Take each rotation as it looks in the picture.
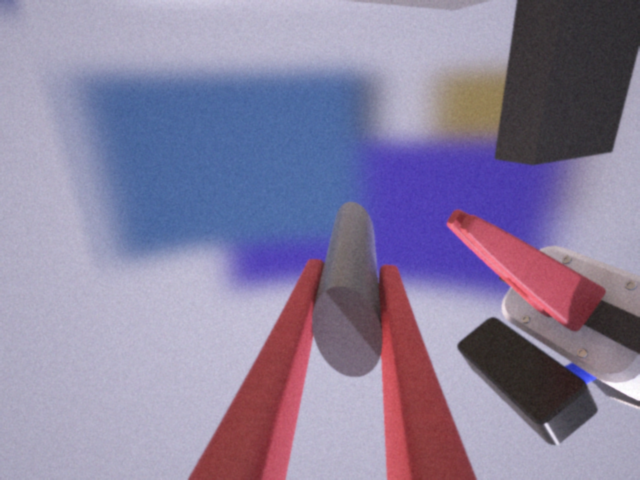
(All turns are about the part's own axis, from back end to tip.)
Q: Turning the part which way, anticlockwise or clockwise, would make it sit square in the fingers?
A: Clockwise

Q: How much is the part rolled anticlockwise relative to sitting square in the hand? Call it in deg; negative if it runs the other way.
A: +15
